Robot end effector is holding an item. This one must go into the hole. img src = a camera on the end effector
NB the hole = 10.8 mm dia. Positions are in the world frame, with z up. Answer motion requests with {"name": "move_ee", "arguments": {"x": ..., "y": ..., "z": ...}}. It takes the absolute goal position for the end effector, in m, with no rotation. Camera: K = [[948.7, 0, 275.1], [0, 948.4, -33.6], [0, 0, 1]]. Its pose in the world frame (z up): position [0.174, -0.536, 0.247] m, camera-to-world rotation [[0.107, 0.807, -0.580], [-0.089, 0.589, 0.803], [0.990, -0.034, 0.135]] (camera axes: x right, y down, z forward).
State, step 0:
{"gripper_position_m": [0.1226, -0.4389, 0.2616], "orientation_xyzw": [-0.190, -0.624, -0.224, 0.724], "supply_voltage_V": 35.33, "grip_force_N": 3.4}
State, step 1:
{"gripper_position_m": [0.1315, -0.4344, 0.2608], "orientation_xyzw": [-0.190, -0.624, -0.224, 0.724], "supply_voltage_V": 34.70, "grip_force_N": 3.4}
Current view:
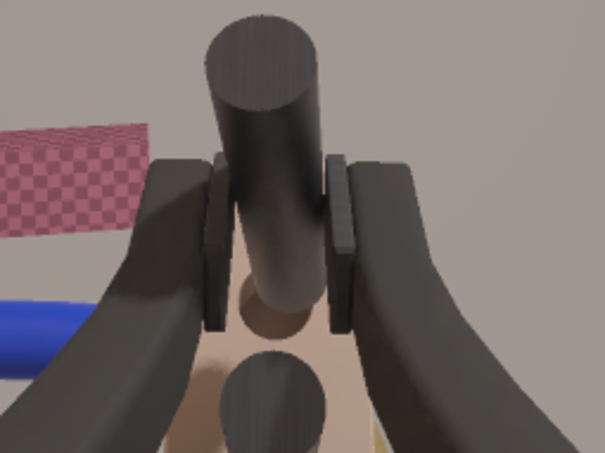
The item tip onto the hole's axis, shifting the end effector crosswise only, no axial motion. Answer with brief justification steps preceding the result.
Now at [0.1315, -0.4344, 0.2608]
Move by [-0.0003, 0.0002, -0.0020]
x: 0.1315 - 0.0003 = 0.1312
y: -0.4344 + 0.0002 = -0.4342
z: 0.2608 - 0.0020 = 0.2588
Answer: {"name": "move_ee", "arguments": {"x": 0.1312, "y": -0.4342, "z": 0.2588}}
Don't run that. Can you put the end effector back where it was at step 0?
{"name": "move_ee", "arguments": {"x": 0.1226, "y": -0.4389, "z": 0.2616}}
